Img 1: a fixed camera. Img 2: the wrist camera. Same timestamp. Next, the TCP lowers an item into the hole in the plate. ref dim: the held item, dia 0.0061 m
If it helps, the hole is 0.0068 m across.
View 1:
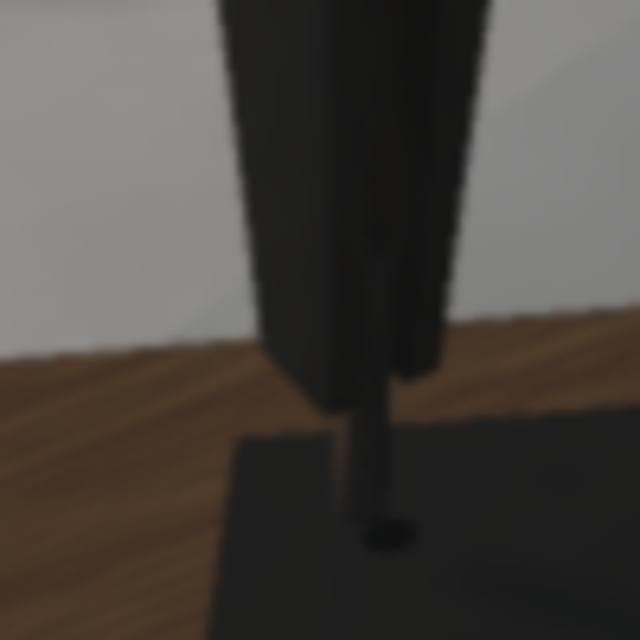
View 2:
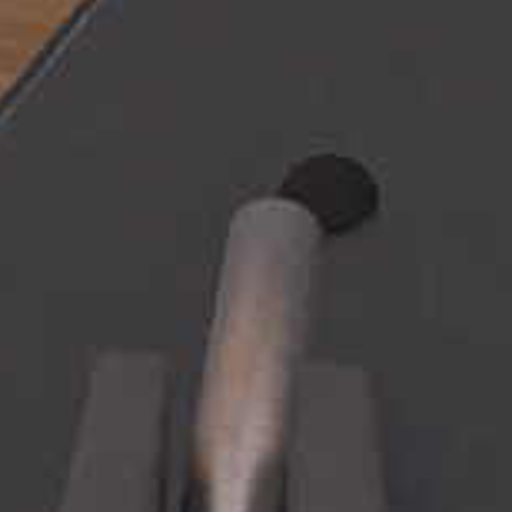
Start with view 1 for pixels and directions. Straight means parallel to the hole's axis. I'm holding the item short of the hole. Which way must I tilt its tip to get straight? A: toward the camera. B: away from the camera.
A

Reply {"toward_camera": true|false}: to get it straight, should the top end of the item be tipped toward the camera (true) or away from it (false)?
{"toward_camera": false}

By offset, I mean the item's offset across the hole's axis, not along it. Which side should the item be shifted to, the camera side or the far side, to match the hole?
The far side, 2.3 mm.

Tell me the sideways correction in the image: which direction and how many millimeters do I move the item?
Right, 2.6 mm

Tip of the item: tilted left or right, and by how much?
Left by 7°

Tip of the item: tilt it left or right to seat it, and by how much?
Right by 7°
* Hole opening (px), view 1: [390, 535]
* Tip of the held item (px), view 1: [361, 504]
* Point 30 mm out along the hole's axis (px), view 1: [353, 317]
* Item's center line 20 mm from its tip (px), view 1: [363, 395]
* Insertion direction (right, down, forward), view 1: [0.07, 0.83, 0.56]
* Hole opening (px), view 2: [328, 204]
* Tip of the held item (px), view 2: [275, 237]
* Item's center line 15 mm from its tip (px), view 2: [253, 382]
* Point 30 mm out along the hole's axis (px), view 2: [331, 335]
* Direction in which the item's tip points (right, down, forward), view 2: [0.13, -0.55, 0.83]
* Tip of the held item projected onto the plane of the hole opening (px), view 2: [276, 212]
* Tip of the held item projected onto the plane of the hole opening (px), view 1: [369, 550]

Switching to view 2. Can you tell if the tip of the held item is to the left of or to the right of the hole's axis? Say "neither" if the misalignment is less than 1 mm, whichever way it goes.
Left

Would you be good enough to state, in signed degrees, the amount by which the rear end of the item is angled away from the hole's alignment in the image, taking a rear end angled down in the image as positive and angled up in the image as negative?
+20°

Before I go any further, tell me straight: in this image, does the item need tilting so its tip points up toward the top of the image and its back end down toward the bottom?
No
